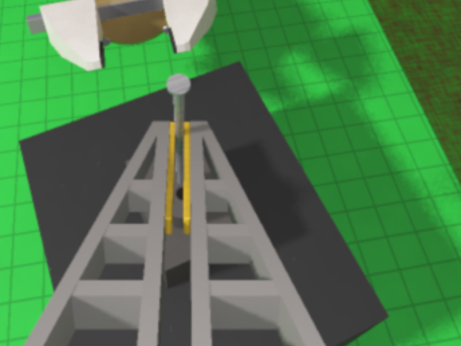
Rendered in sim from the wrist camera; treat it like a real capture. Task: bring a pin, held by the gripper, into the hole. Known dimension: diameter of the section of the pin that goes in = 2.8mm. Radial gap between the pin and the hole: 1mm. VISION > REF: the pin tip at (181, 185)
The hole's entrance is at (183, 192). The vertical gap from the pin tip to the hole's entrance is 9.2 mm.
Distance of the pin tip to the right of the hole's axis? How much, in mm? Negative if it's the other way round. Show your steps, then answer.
Tip at (181, 185), hole at (183, 192)
Gap along the axis ≈ 9.2 mm
Pushed straight in, it lands at (181, 194)
Its miss has a component of 1.8 px left
Scale that way ≈ 2.74 px/mm
Offset = 1.8 / 2.74 = 0.7 mm
Answer: -0.7
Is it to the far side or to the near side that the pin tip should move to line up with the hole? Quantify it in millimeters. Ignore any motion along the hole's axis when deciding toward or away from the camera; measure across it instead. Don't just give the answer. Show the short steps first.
Tip at (181, 185), hole at (183, 192)
Gap along the axis ≈ 9.2 mm
Pushed straight in, it lands at (181, 194)
Its miss has a component of 1.9 px to the near side
Scale that way ≈ 2.71 px/mm
Offset = 1.9 / 2.71 = 0.7 mm
Answer: 0.7 mm to the far side
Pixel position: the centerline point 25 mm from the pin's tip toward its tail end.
(180, 154)
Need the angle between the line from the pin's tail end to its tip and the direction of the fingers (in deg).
63
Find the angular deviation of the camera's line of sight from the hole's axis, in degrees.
21
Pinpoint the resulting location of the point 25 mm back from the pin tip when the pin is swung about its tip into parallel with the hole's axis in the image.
(179, 154)
